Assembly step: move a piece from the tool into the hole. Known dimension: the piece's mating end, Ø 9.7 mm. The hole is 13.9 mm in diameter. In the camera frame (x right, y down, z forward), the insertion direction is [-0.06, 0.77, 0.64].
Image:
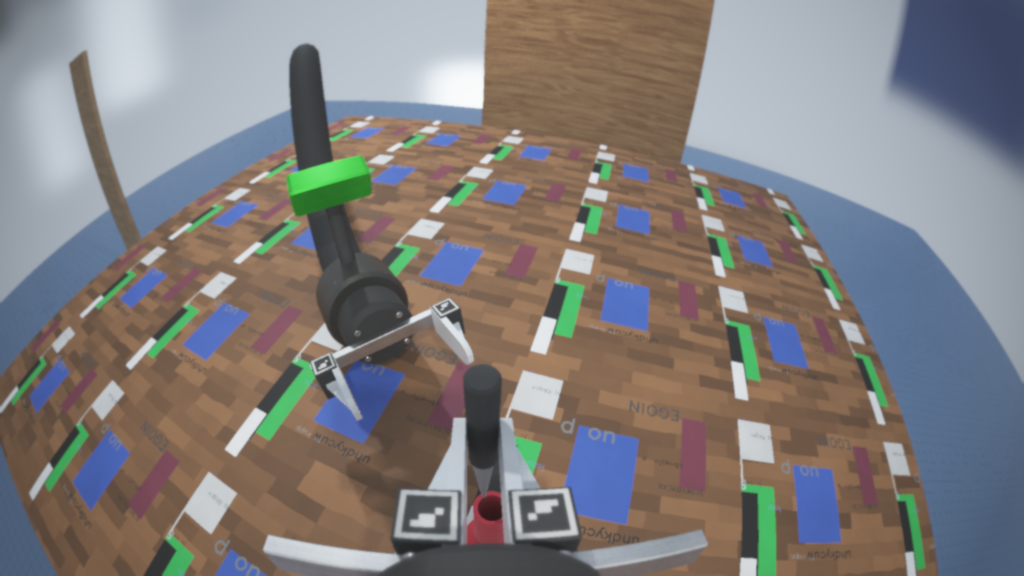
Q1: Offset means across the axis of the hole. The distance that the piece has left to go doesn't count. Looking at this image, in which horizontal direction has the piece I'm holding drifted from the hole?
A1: To the left.
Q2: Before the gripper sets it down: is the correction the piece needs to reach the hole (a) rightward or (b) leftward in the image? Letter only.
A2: a
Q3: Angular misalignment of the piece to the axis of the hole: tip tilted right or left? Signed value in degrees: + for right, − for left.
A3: +0.4
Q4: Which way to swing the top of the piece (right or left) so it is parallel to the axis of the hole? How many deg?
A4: 0.4 degrees right
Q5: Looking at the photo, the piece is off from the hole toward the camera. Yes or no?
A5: No
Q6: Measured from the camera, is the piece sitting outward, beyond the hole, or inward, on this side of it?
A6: Outward
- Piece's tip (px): [483, 495]
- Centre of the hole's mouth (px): [491, 508]
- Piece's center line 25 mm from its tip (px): [483, 476]
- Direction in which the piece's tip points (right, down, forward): [-0.05, 0.77, 0.64]
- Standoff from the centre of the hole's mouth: 0.9 mm
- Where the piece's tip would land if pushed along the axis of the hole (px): [483, 496]
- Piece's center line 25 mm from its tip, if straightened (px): [483, 476]
